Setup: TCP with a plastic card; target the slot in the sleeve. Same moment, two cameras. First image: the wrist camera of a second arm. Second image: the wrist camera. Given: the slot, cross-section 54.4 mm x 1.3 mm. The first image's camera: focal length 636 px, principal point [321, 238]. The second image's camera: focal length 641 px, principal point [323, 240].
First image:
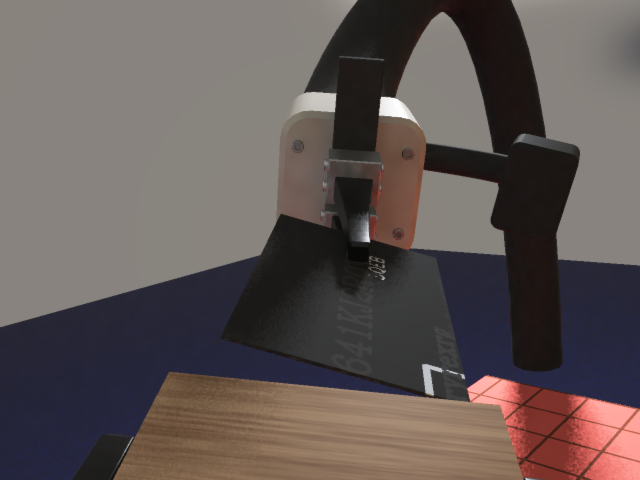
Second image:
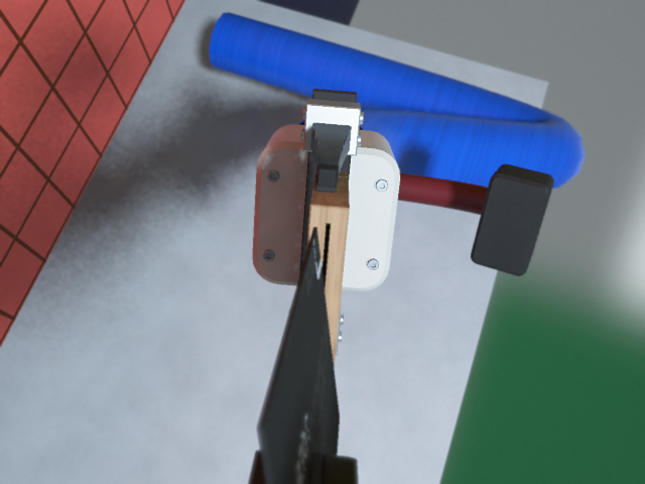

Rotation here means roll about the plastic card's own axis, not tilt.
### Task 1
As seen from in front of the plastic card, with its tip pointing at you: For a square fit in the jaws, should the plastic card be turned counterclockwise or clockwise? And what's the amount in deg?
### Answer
11° counterclockwise
